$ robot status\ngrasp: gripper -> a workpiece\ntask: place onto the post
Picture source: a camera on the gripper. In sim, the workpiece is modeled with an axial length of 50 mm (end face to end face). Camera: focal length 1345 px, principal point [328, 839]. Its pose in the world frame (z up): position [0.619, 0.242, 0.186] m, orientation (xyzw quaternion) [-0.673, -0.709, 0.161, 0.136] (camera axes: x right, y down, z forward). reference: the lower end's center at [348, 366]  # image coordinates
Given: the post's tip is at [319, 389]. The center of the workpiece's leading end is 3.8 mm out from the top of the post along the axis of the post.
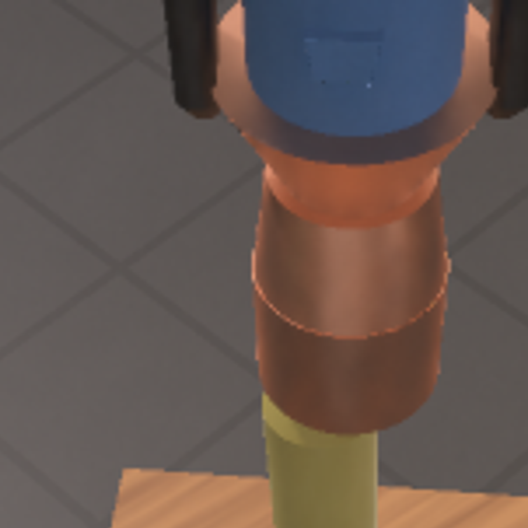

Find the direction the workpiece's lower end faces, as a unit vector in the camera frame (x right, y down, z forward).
[0.00, 0.41, 0.91]
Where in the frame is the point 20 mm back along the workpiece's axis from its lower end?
[351, 221]
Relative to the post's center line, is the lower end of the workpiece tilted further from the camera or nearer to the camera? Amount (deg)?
0 deg
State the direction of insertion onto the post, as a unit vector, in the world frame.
[0.00, 0.00, -1.00]
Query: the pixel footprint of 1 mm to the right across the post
8.5
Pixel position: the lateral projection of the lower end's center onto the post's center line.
[318, 366]
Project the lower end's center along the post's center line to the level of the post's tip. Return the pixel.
[348, 389]
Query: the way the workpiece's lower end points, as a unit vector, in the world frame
[0.00, -0.02, -1.00]
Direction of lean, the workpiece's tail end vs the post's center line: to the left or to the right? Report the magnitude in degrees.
1 deg right
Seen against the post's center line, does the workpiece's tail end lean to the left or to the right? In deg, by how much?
1 deg right
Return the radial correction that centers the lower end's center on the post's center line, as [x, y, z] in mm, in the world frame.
[0.1, -3.4, 0.0]
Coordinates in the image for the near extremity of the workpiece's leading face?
[350, 436]
